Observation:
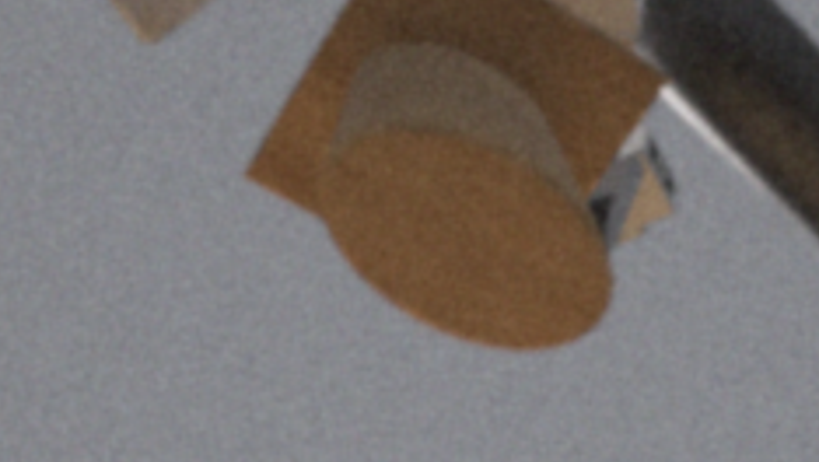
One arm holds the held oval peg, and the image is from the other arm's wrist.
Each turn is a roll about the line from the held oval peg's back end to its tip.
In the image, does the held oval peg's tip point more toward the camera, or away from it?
toward

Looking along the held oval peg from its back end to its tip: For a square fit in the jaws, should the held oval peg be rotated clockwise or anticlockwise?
anticlockwise

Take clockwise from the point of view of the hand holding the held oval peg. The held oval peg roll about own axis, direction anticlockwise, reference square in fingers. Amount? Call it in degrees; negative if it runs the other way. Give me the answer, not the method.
-28

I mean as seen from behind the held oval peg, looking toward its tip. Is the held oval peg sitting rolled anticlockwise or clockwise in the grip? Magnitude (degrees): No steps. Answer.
clockwise, 28°
